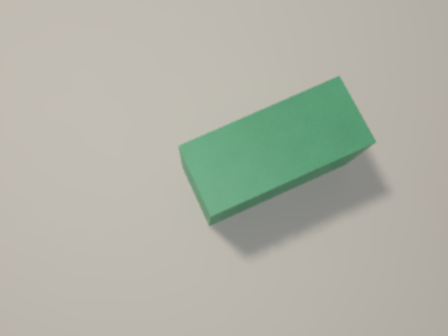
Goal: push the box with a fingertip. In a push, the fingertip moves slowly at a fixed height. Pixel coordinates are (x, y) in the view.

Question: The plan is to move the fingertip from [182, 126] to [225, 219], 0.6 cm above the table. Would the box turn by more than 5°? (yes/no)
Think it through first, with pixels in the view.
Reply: In the view, it goes mostly down.
The center of mass is at [269, 156]. Projected to the push's height, it's at [265, 163].
The push's line passes left of the center of mass.
Pushing down, left of the center of mass, turns it counterclockwise.
Answer: yes
